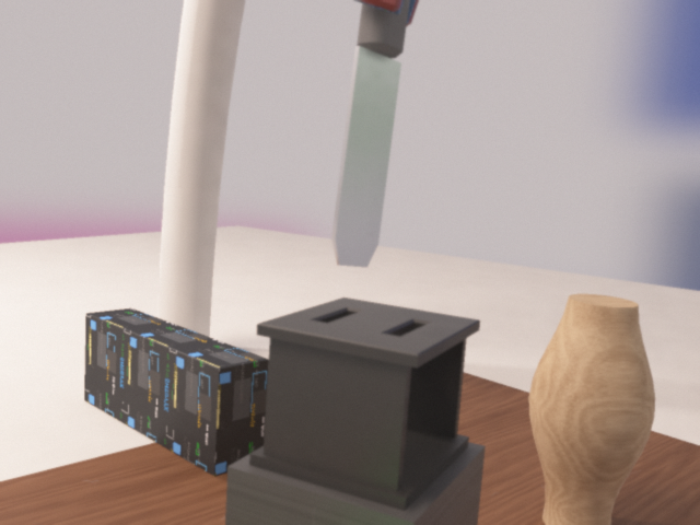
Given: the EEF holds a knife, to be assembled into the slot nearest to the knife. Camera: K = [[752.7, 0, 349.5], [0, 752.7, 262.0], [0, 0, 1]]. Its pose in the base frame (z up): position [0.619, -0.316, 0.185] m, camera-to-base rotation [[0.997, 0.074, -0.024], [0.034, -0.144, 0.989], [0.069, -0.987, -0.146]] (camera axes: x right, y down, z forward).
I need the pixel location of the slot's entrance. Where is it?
[337, 314]
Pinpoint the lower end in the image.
[352, 266]
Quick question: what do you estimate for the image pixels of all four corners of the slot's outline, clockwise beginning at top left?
[313, 319], [348, 307], [360, 310], [326, 322]
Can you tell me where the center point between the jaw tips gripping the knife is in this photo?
[379, 12]
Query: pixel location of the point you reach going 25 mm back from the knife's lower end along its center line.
[362, 189]
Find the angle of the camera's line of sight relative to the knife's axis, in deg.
88 deg
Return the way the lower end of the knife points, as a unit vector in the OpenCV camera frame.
[-0.12, 0.99, 0.04]
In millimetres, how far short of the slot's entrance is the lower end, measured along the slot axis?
15.6 mm
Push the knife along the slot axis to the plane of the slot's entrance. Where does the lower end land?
[349, 313]
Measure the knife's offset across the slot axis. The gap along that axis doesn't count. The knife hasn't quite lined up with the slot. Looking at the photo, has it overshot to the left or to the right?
It has overshot to the right.
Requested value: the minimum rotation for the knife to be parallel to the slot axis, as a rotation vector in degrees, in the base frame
[6, -3, 0]
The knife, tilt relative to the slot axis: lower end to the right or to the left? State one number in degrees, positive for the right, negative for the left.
-3
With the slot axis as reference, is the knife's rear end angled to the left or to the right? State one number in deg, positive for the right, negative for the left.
3
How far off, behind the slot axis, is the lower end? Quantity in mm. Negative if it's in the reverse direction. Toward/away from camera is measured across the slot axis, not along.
2.5
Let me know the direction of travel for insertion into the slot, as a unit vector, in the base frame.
[0.00, 0.00, -1.00]
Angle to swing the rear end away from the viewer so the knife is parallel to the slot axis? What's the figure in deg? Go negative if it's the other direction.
-6
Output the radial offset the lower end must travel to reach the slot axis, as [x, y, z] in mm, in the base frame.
[-3.5, -2.6, 0.0]
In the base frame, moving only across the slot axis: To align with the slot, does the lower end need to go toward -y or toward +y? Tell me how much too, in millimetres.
-y, 2.6 mm
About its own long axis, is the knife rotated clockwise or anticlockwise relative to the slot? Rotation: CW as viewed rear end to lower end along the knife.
Clockwise
